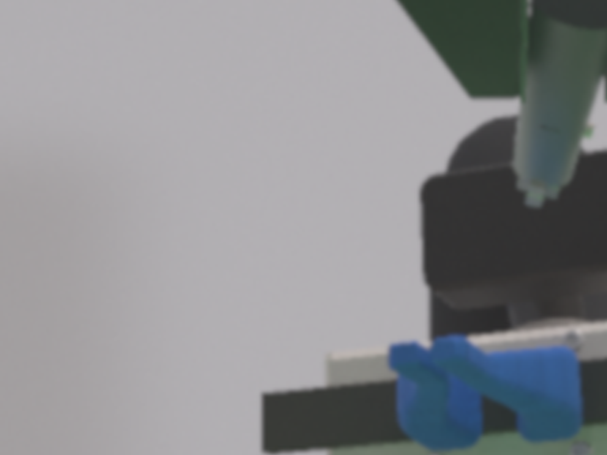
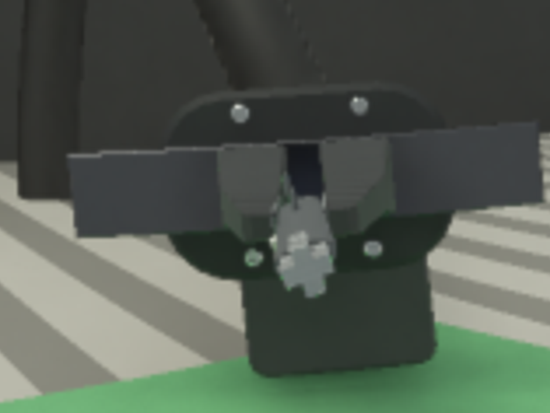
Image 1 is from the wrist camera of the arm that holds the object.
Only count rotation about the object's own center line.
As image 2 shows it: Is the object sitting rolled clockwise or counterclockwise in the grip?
counterclockwise
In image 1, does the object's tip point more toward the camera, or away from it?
away
